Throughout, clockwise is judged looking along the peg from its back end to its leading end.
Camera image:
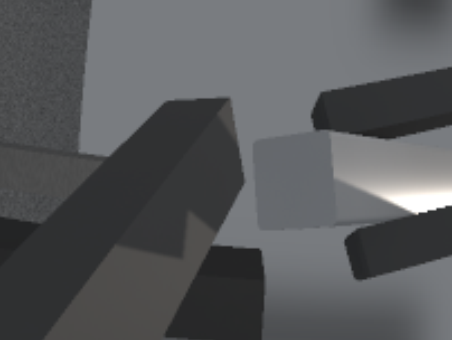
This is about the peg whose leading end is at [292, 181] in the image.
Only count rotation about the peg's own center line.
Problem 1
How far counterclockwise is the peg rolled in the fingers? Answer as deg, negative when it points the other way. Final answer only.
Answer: +11.4
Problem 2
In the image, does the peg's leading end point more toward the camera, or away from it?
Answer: toward
